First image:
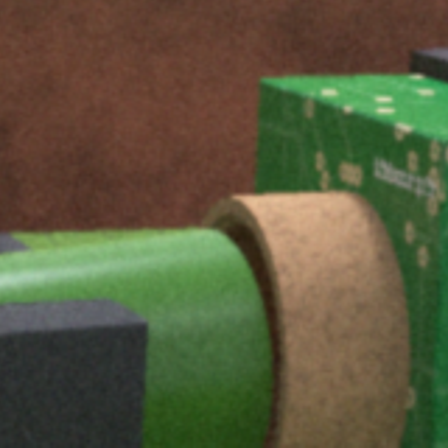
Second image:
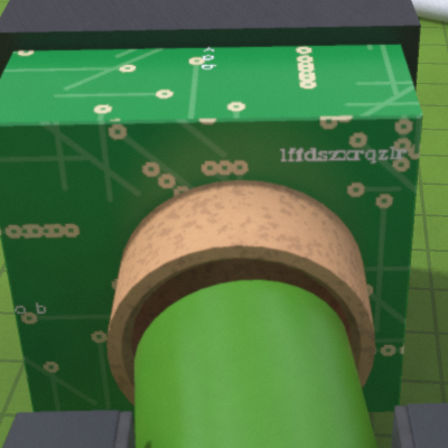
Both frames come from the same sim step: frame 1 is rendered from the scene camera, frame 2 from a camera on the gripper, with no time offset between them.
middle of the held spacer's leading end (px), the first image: (216, 354)
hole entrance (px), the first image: (231, 354)
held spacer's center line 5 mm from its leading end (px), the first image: (168, 361)
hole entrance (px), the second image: (241, 352)
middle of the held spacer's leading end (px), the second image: (242, 361)
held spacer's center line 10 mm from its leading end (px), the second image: (252, 433)
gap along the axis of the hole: 1.6 mm
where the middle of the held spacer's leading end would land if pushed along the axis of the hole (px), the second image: (242, 351)
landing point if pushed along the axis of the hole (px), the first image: (231, 353)

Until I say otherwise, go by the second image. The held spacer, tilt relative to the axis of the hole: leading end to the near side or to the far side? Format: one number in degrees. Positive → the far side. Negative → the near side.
-2.5

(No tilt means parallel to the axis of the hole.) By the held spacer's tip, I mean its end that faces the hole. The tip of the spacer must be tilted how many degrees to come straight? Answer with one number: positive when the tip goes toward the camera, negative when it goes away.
-2.5°

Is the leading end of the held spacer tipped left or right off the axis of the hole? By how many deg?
6.2° left

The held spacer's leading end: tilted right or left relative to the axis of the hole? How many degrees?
6.2° left
